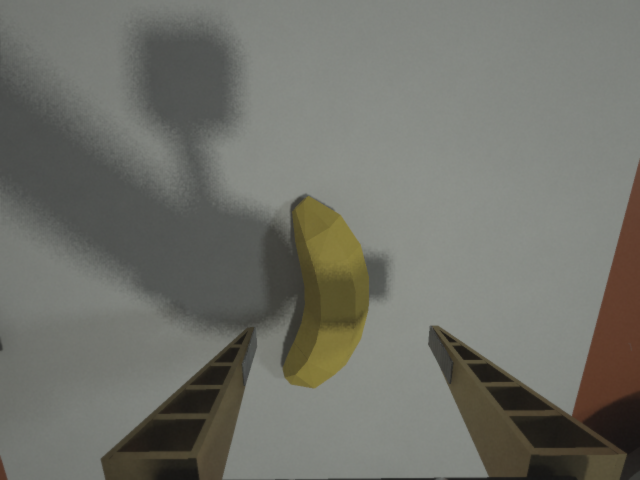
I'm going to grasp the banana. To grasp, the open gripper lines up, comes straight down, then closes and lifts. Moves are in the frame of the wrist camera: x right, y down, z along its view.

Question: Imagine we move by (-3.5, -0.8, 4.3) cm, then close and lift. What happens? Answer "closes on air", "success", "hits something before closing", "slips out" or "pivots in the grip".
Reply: hits something before closing

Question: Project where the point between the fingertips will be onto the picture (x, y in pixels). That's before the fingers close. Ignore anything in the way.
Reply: (277, 300)

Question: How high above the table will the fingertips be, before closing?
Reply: 0.7 cm

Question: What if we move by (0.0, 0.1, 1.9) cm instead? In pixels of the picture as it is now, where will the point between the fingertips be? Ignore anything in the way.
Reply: (340, 328)

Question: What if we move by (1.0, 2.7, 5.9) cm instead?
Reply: (353, 353)

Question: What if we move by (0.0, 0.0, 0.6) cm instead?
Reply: (341, 332)

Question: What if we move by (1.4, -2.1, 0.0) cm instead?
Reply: (373, 289)
